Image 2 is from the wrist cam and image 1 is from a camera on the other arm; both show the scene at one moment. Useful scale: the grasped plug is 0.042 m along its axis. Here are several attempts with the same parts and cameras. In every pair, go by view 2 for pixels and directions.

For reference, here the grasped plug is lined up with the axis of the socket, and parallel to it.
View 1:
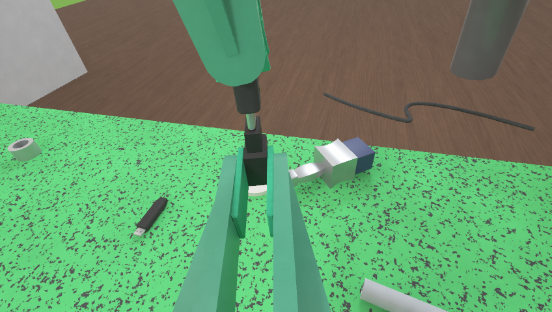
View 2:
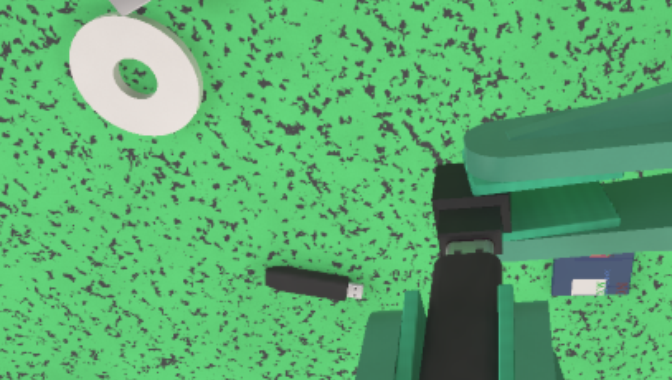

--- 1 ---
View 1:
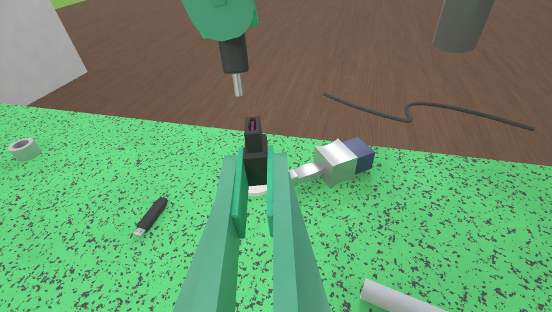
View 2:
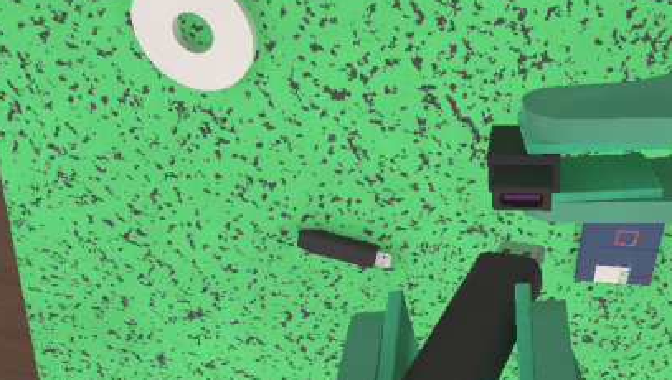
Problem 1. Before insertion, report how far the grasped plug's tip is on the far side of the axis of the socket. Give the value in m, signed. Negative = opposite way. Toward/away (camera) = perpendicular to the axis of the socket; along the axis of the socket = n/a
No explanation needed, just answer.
0.0023
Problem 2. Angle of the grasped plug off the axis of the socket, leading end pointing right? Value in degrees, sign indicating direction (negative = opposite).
15.1
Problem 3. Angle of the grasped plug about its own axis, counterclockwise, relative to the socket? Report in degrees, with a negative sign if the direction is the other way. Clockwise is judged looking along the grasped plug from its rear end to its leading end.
3.2
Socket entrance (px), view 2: (521, 199)
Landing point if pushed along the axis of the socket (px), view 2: (525, 210)

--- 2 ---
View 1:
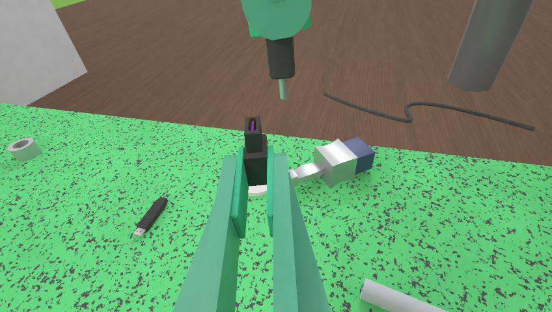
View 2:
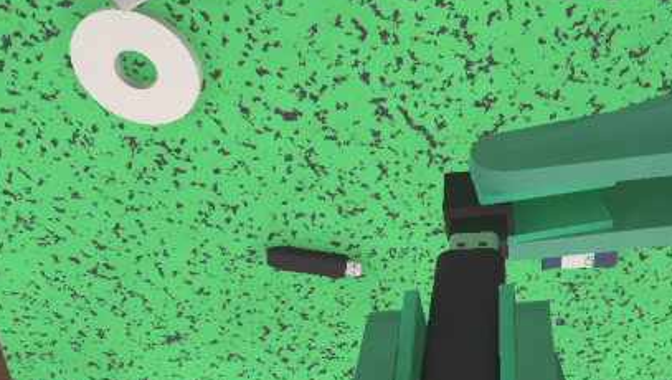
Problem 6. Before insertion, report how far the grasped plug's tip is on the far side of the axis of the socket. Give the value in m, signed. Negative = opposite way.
-0.0114
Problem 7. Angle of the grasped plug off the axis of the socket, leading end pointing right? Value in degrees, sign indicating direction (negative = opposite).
3.1
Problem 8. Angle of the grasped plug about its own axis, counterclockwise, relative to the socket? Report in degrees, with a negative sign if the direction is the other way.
0.0
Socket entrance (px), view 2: (479, 252)
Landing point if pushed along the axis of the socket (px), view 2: (473, 203)
